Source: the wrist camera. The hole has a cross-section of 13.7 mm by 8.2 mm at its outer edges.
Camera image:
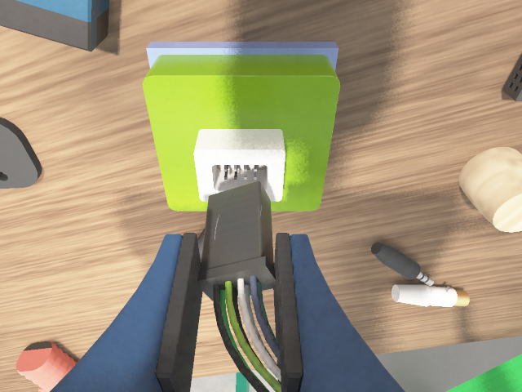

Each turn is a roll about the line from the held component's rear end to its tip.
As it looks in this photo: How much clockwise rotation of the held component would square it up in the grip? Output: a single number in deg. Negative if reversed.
22

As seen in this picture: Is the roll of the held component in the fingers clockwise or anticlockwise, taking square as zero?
anticlockwise

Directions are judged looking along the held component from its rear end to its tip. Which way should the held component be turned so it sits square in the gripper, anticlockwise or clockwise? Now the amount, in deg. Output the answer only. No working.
clockwise, 22°

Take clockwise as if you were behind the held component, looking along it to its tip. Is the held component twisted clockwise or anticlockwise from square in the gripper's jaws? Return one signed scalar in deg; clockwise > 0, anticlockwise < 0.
-22
